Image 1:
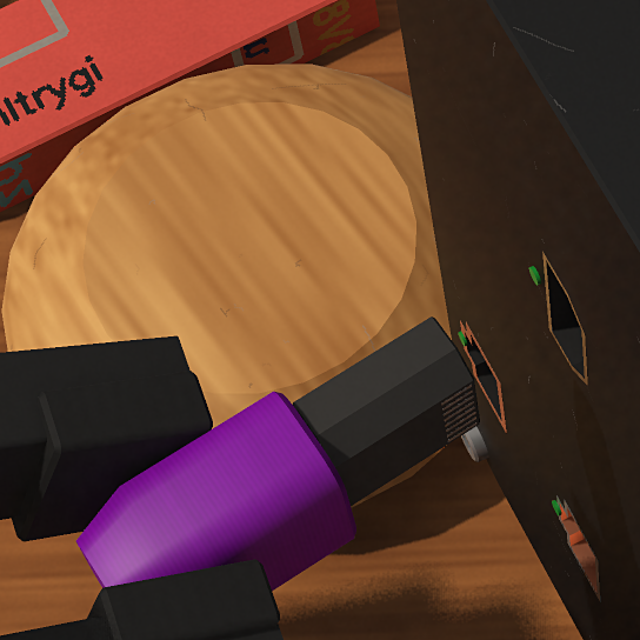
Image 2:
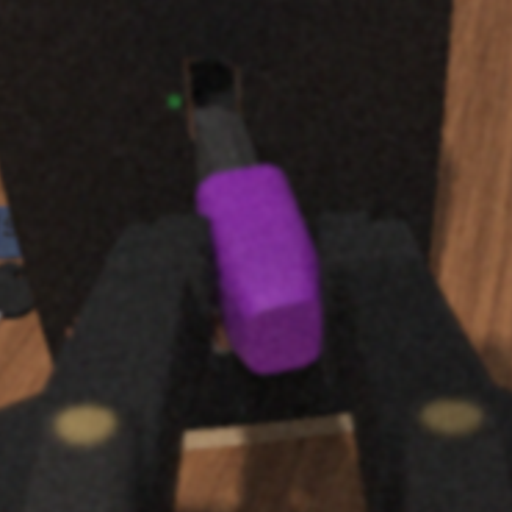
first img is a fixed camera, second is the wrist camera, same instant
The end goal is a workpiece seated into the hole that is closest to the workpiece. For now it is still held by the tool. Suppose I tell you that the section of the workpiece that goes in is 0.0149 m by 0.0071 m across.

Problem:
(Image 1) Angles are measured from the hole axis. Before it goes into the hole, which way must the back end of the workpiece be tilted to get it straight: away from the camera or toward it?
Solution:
The back end must be tilted 3° away from the camera.
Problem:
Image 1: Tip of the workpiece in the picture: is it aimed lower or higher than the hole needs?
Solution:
higher
